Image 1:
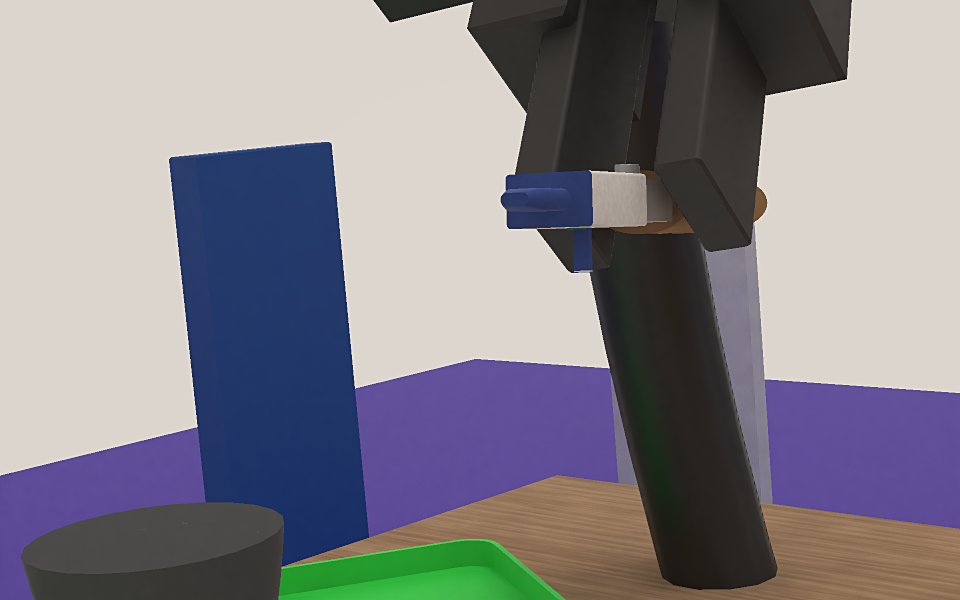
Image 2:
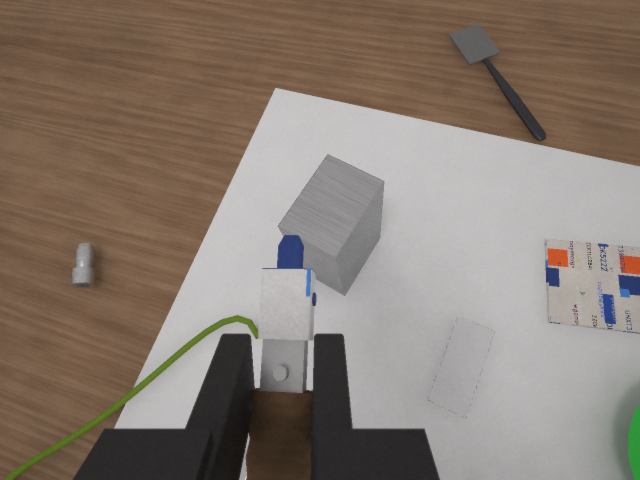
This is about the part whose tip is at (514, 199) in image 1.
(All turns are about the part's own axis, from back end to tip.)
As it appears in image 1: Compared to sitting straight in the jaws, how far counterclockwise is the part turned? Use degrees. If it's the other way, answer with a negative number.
-6.9
